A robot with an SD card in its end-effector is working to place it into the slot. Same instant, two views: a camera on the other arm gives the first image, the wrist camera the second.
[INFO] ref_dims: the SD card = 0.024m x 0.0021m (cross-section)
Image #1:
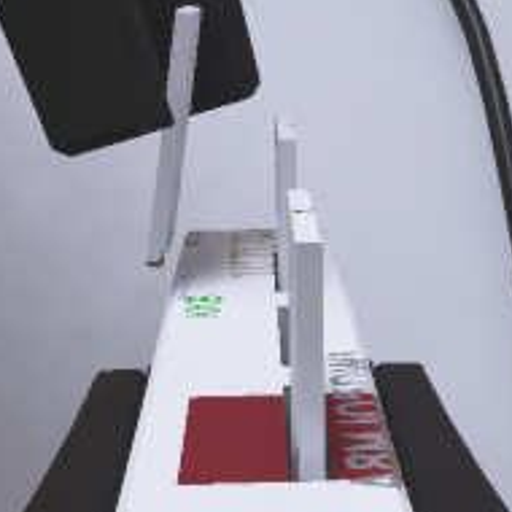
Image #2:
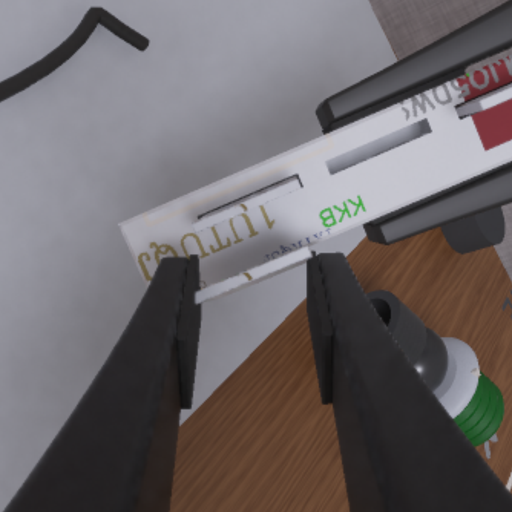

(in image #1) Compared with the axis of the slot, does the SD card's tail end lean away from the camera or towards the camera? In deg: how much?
0°
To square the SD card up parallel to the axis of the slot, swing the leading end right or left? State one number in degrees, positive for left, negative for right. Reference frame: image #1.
-9
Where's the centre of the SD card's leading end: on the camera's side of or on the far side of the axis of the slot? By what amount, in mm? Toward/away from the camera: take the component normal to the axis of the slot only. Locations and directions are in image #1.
Far side, 36 mm
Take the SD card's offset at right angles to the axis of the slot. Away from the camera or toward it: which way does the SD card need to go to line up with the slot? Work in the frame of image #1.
toward
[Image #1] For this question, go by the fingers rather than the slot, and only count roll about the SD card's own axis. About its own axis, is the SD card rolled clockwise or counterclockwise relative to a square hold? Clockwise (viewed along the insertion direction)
Counterclockwise
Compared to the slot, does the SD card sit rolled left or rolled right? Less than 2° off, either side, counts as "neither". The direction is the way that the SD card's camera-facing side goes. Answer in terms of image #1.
neither
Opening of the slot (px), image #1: [294, 333]
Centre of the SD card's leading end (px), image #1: [161, 249]
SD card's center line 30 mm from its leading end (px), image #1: [188, 24]
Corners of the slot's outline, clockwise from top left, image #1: [276, 305], [306, 305], [316, 365], [281, 366]
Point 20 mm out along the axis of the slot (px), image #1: [291, 152]
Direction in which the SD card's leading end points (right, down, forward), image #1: [-0.15, 0.96, 0.23]
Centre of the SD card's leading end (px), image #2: [265, 274]
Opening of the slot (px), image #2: [378, 146]
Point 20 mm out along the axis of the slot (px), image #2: [390, 144]
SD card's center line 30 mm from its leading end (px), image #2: [251, 275]
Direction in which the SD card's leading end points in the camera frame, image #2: [0.07, 0.04, 1.00]
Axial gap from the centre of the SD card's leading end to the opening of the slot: 3 mm
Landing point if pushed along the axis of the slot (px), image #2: [266, 273]
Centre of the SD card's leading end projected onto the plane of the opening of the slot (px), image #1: [162, 268]
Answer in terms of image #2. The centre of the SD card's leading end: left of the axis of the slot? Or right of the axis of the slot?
Left
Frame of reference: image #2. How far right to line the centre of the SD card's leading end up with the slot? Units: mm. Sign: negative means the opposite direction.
+26
